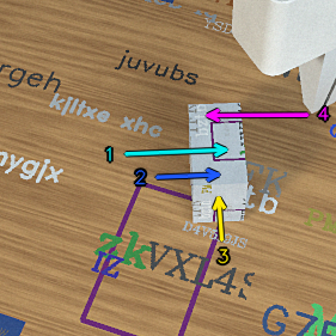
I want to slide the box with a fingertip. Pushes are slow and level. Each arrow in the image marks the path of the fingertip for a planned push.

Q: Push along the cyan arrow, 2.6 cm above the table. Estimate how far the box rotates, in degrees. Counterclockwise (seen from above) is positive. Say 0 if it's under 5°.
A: -50
